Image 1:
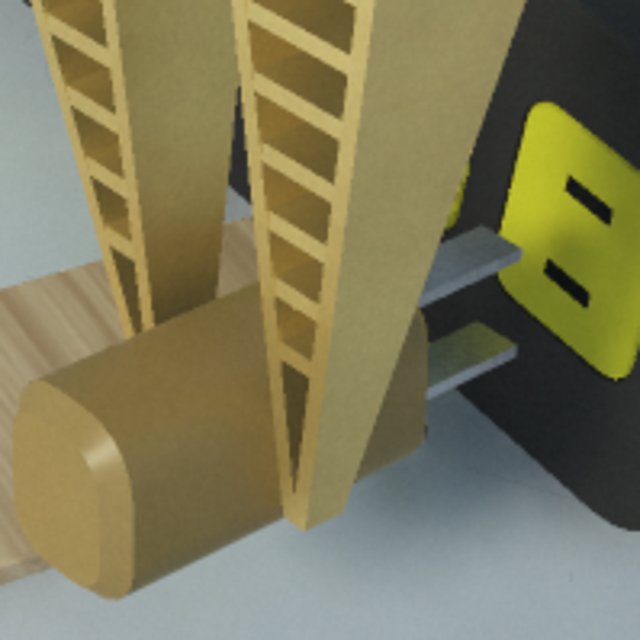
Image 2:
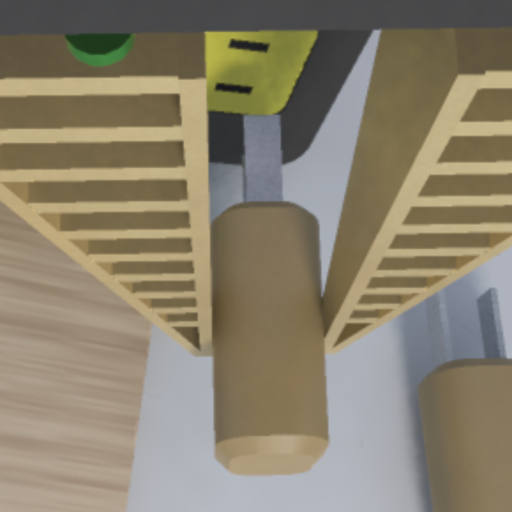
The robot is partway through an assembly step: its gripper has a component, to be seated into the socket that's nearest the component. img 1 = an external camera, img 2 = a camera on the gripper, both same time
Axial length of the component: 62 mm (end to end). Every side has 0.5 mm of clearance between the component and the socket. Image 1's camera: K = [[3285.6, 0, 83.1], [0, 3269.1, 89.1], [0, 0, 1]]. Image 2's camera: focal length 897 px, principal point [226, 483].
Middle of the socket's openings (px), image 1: [577, 242]
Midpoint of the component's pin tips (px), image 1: [501, 289]
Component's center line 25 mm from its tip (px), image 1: [331, 370]
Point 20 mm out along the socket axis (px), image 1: [448, 302]
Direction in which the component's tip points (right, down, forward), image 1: [0.79, -0.31, 0.52]
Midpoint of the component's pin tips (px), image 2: [260, 136]
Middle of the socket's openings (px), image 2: [241, 67]
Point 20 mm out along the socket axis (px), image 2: [243, 165]
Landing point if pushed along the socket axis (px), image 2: [257, 63]
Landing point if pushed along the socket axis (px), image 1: [597, 244]
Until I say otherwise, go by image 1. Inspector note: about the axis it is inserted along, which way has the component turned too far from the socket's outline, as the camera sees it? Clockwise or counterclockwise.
counterclockwise
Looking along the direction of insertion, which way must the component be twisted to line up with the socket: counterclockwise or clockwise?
clockwise
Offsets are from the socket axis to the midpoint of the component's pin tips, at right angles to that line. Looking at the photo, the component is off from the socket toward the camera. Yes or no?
Yes
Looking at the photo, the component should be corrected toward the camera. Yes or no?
No
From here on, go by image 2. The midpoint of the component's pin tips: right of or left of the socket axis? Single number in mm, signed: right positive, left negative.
3.1
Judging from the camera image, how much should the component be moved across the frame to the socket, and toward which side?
3.1 mm toward the left
